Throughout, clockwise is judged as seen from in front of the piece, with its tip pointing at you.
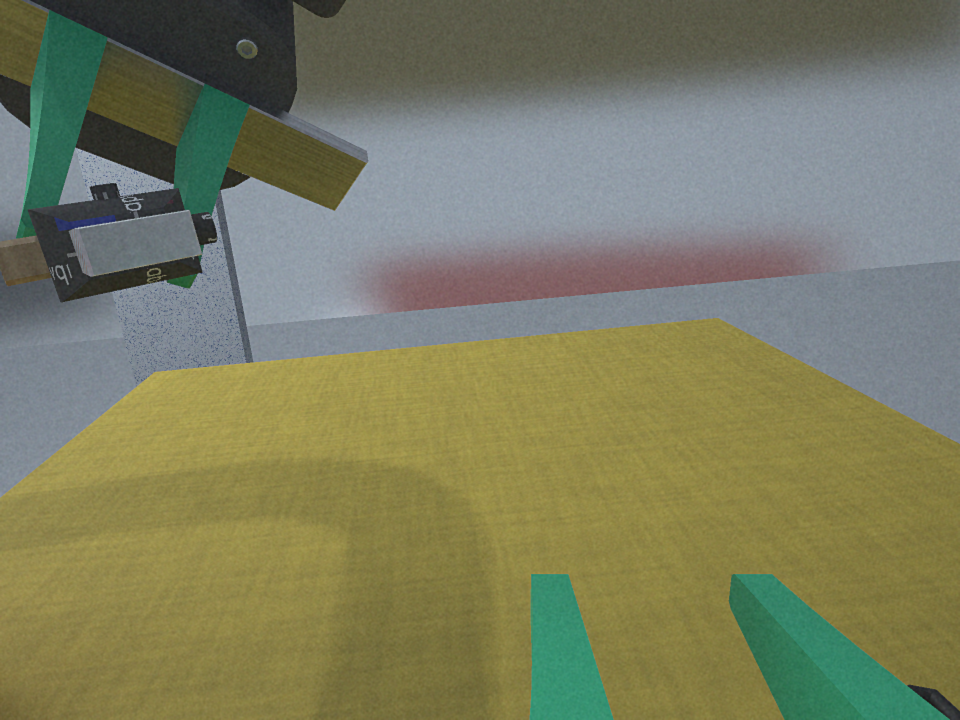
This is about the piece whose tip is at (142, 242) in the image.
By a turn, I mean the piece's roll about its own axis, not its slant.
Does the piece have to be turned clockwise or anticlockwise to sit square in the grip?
clockwise
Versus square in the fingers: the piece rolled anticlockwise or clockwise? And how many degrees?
31° anticlockwise
